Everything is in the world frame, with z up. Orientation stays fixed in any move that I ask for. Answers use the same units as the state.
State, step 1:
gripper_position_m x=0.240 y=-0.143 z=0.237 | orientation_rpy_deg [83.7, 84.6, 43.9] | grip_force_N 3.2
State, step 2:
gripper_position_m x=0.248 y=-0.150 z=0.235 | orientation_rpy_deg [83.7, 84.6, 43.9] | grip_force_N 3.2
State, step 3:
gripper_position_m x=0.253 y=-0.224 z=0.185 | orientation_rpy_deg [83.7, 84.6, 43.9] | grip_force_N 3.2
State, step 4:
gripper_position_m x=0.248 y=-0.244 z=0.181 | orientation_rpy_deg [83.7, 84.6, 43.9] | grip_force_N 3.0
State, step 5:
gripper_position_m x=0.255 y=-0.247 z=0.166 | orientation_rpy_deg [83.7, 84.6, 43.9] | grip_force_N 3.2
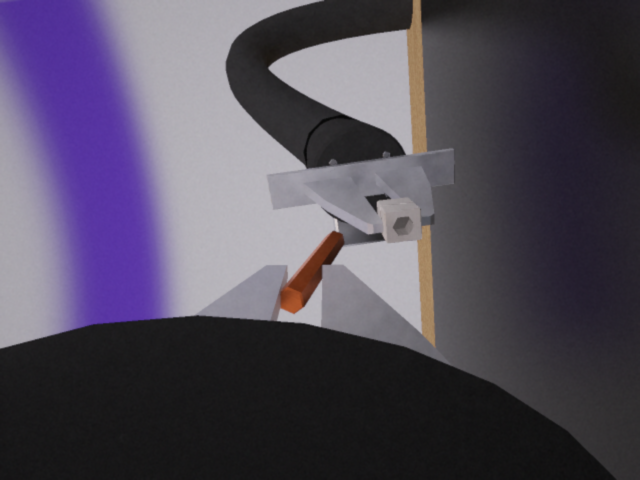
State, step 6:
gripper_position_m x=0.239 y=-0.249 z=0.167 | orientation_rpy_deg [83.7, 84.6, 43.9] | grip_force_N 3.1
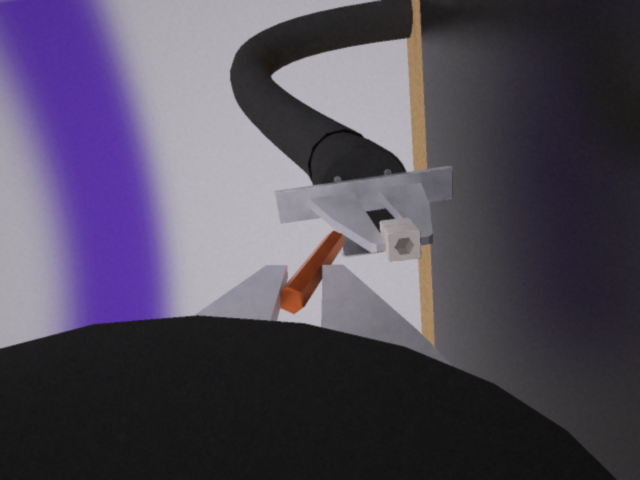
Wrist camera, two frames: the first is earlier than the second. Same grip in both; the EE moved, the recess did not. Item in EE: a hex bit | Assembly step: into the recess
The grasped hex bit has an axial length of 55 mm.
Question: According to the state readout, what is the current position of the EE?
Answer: x=0.239 y=-0.249 z=0.167
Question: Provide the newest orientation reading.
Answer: [83.7, 84.6, 43.9]
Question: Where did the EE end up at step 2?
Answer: x=0.248 y=-0.150 z=0.235
